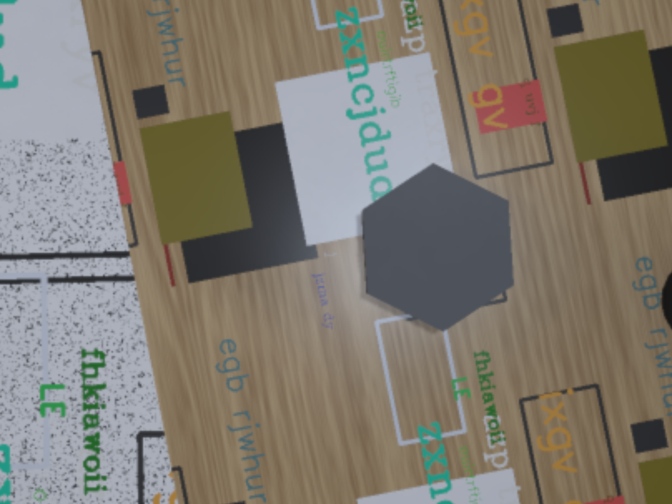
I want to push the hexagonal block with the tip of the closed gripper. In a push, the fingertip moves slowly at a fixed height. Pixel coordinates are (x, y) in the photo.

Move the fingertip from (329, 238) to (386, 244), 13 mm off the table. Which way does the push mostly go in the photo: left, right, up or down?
right

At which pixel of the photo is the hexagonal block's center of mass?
(435, 248)

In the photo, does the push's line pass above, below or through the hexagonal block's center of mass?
Through it

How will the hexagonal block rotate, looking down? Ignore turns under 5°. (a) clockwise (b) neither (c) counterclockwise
b
